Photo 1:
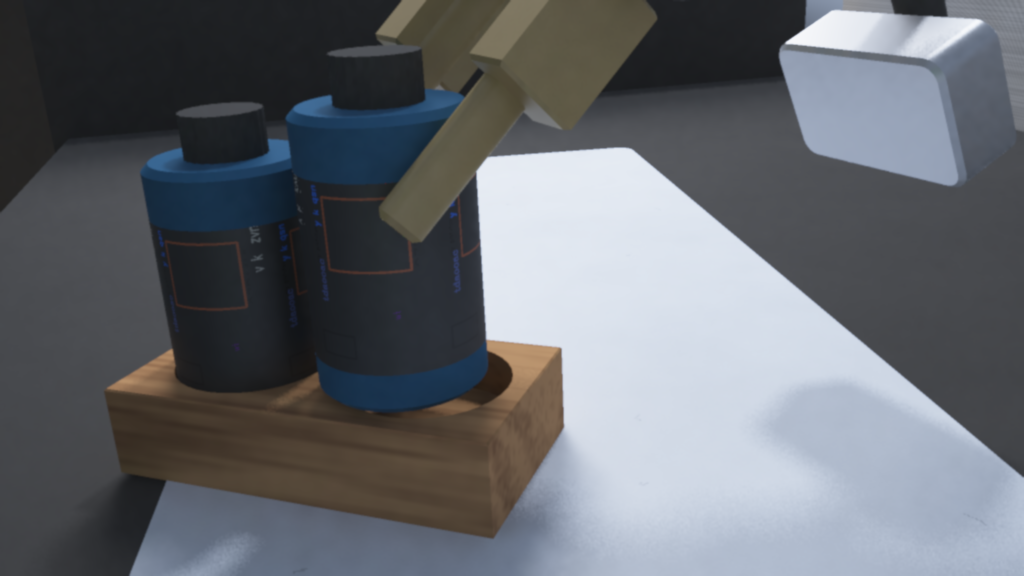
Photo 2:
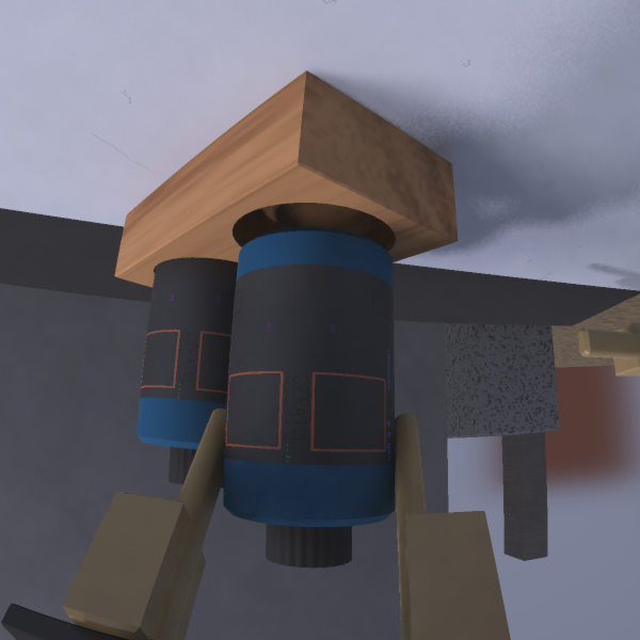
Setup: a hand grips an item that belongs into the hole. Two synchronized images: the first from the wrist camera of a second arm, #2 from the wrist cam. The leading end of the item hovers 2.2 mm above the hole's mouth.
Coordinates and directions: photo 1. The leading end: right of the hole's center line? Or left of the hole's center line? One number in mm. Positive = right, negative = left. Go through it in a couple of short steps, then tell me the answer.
Leading end at x=404, y=376, hole at x=428, y=378
Gap along the axis ≈ 2.2 mm
Pushed straight in, it lands at x=405, y=384
Its miss has a component of 23.1 px left
Scale that way ≈ 3.77 px/mm
Offset = 23.1 / 3.77 = 6.1 mm
Answer: -6.1
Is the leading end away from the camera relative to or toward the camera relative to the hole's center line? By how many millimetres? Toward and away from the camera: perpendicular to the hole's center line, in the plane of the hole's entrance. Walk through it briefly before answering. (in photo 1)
Photo 1: leading end at x=404, y=376, hole at x=428, y=378
Photo 2: leading end at x=316, y=255, hole at x=313, y=240
Let g be the gap along the axis, d the offset away from photo 1's camera, and s the offset to the right in photo 1
s ≈ -6.1 mm
In photo 1 it looks 1.0 mm out along the axis: 0.9 g + 0.43 d + 0.01 s = 1.0
In photo 2 it looks 1.0 mm across the axis (right is positive): -0.98 d + 0.2 s = 1.0
Solving: g = 2.3 mm, d = -2.3 mm
Answer: Toward, 2.3 mm
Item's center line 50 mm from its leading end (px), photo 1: x=387, y=193
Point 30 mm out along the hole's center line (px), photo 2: x=308, y=346
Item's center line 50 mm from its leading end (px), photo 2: x=310, y=432
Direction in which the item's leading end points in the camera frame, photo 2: [0.00, -0.91, 0.41]
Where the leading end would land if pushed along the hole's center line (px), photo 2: x=316, y=248
